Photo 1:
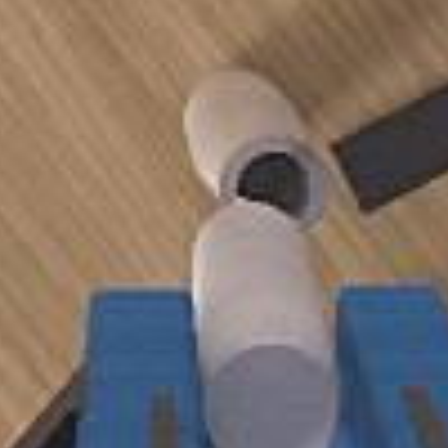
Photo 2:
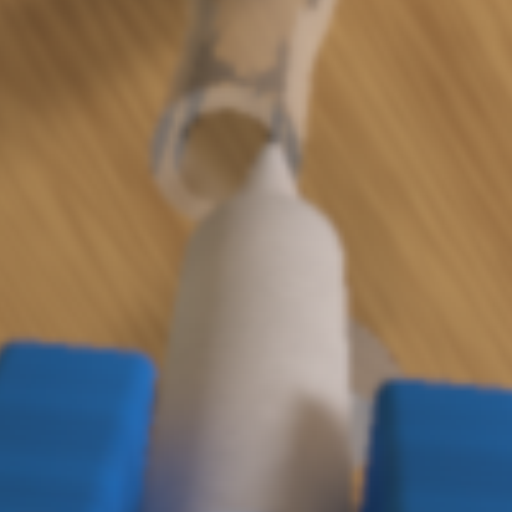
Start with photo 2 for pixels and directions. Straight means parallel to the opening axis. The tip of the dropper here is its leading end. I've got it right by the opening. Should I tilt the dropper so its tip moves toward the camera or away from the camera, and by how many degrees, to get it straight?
Tip toward the camera, 4°

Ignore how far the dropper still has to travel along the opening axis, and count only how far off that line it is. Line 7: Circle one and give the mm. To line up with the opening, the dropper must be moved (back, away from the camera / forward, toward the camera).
Back, away from the camera, 2.0 mm

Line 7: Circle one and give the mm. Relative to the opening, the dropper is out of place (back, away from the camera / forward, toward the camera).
Forward, toward the camera, 2.0 mm

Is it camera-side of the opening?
Yes.

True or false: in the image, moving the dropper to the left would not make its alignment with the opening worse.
True
